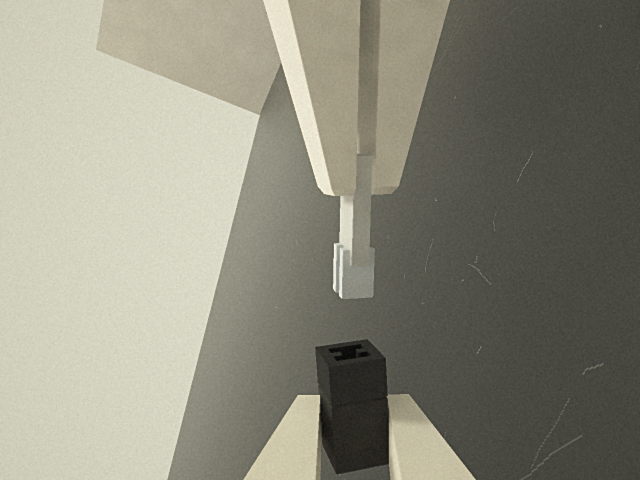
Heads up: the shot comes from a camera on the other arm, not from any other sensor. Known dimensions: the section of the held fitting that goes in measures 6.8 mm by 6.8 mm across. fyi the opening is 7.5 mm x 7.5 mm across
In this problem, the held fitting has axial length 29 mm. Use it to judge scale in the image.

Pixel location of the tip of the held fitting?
(352, 293)
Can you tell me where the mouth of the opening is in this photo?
(349, 352)
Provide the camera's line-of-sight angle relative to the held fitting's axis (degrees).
73°
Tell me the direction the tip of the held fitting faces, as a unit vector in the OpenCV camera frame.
[-0.01, 0.98, 0.20]
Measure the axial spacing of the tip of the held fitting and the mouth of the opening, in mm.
12.3 mm
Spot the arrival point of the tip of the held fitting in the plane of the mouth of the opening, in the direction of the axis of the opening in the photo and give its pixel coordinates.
(356, 349)
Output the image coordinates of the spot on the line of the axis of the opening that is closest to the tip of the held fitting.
(345, 296)
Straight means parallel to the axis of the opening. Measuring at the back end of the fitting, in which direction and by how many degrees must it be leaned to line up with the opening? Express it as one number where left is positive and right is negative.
+5°
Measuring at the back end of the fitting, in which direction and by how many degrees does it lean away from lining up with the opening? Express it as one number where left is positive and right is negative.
-5°
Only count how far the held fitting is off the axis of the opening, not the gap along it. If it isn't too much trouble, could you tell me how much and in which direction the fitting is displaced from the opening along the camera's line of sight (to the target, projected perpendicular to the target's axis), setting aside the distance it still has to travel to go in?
1.5 mm away from the camera
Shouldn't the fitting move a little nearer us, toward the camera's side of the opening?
Yes
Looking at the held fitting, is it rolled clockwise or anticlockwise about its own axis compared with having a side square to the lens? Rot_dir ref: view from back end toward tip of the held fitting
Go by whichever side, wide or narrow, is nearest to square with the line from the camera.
Anticlockwise
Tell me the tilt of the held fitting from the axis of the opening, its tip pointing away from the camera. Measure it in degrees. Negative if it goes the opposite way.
2
